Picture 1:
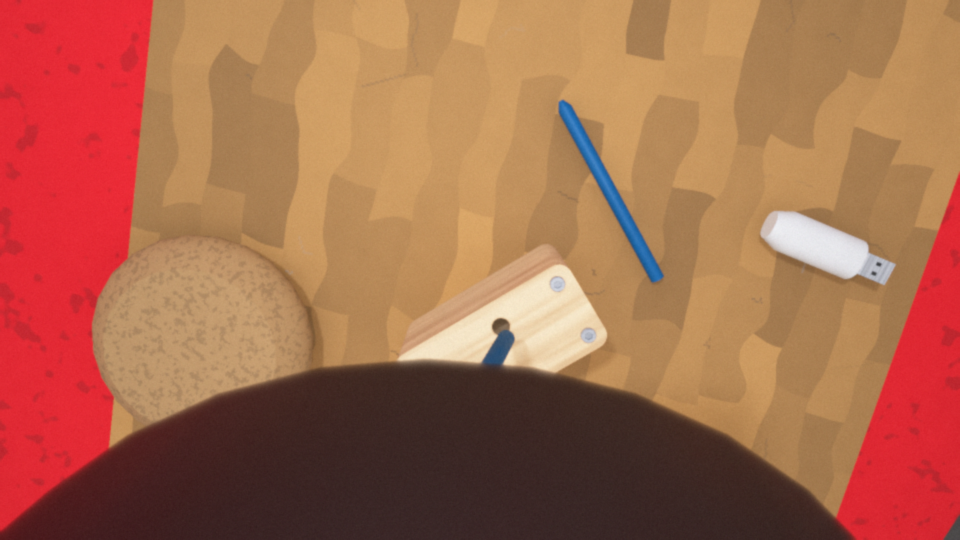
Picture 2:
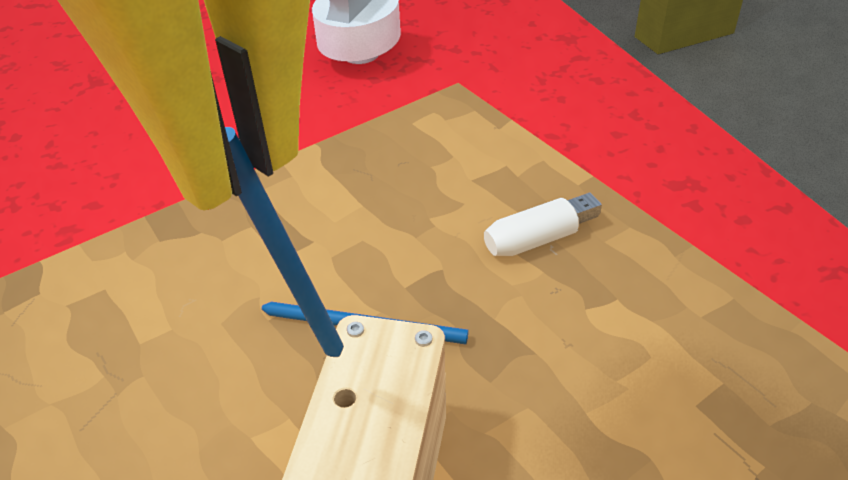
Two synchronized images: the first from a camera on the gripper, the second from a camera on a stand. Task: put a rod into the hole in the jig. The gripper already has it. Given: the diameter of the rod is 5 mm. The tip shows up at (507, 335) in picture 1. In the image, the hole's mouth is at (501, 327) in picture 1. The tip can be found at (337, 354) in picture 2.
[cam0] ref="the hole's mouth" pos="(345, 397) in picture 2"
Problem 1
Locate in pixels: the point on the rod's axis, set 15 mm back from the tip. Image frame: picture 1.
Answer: (499, 349)
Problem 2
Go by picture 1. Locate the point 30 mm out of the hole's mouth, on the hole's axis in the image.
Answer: (505, 360)
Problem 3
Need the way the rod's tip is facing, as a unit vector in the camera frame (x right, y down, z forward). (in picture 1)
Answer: [0.18, -0.15, 0.97]
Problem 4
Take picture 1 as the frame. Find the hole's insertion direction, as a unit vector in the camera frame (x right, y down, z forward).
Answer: [0.00, -0.21, 0.98]
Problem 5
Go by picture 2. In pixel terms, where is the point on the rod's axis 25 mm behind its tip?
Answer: (305, 294)
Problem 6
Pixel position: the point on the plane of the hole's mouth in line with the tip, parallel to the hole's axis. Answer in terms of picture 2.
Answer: (343, 390)
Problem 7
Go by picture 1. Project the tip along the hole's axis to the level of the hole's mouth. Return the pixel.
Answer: (505, 321)
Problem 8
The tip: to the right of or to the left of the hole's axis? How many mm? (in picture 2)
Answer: 0.0 mm
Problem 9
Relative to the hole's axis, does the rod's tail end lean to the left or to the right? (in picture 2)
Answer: left
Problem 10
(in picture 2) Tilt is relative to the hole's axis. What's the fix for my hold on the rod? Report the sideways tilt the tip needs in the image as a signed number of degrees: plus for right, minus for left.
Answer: -11°
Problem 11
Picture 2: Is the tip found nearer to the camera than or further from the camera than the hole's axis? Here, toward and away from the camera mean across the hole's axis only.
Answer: further
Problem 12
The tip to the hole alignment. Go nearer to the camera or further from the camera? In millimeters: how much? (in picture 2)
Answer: 2.4 mm nearer
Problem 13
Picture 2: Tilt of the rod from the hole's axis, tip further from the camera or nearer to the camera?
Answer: further
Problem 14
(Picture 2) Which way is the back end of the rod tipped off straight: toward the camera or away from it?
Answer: The back end is tipped toward the camera.
